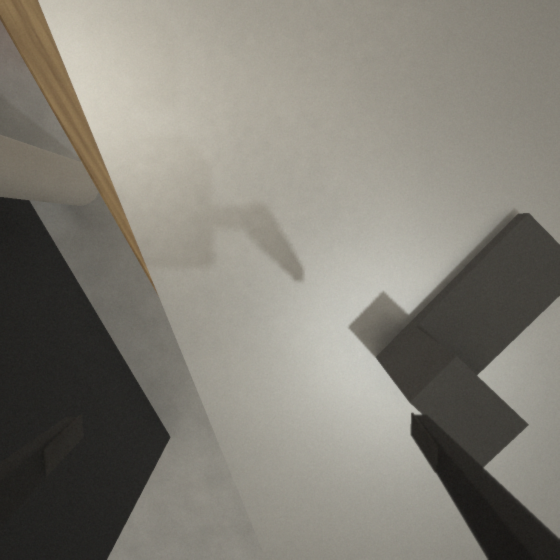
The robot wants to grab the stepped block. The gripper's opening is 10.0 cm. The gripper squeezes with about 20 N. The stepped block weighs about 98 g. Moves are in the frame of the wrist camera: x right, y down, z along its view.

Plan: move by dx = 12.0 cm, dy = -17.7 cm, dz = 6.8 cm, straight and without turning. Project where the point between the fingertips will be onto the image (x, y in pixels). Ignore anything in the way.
[507, 3]

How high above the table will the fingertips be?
1.3 cm

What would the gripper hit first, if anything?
Nothing

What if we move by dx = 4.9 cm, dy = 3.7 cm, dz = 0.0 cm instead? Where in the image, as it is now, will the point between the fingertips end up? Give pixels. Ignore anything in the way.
[408, 547]

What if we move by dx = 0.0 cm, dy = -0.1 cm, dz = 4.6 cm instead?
[256, 381]
